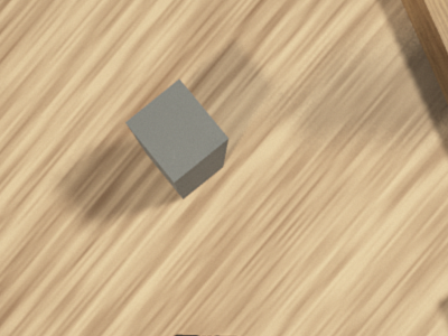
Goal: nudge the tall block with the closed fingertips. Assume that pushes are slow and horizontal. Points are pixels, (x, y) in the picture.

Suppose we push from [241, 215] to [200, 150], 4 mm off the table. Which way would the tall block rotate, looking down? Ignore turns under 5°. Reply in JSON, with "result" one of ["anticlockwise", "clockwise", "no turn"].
{"result": "anticlockwise"}

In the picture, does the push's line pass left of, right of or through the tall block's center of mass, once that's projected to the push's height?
Right of it

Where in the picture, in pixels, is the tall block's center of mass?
[181, 148]
